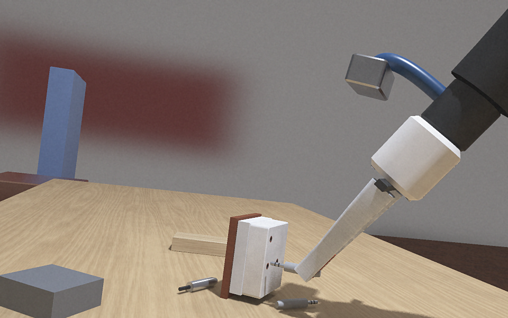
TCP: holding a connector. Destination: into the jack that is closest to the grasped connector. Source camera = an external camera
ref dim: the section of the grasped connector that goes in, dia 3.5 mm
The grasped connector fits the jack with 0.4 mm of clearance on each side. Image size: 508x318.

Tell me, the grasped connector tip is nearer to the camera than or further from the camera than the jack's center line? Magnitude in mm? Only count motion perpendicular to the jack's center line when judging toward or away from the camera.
Unclear from this view: somewhere between 15 mm nearer and 3 mm nearer. A closer look or another angle would help.
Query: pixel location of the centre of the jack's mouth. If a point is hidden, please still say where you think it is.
x=267, y=266
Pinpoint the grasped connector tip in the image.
x=270, y=263
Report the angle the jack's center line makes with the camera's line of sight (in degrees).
71
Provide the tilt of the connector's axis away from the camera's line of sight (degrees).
72
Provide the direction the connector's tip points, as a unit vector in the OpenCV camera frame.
[-0.92, -0.12, 0.38]
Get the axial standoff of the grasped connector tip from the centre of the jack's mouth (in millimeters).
4
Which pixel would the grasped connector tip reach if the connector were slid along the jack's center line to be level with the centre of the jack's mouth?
x=266, y=262
